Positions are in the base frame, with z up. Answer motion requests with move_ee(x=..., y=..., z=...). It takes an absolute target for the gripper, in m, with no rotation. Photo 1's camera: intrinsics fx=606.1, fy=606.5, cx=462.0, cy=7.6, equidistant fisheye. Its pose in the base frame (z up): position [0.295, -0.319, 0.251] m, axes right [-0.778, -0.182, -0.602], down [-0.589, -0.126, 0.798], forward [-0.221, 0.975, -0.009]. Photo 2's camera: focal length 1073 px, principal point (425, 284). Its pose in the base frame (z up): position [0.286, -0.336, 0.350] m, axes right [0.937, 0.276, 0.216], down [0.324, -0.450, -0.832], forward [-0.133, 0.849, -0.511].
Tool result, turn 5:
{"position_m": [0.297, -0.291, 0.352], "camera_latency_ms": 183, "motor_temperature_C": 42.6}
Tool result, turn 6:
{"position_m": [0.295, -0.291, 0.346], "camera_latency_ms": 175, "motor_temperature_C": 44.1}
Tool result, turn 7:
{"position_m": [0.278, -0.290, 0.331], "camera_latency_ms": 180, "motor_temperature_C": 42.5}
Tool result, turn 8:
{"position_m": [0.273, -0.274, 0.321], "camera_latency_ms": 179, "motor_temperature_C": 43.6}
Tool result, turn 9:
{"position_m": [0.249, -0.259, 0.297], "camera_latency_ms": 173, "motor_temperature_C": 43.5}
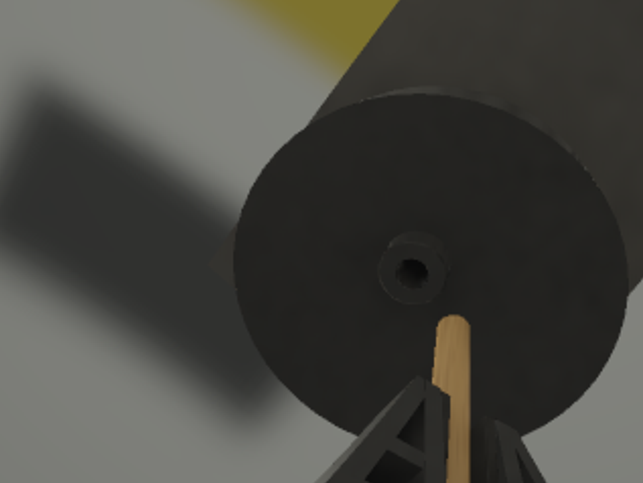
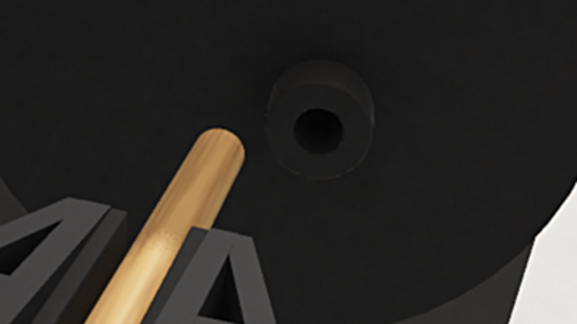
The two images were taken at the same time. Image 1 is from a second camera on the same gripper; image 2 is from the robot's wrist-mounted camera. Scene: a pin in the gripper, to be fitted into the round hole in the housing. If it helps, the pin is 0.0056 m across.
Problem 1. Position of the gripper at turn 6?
[0.295, -0.291, 0.346]

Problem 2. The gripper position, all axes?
[0.249, -0.259, 0.297]

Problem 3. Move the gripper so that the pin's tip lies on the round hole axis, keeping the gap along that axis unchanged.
move_ee(x=0.259, y=-0.256, z=0.297)
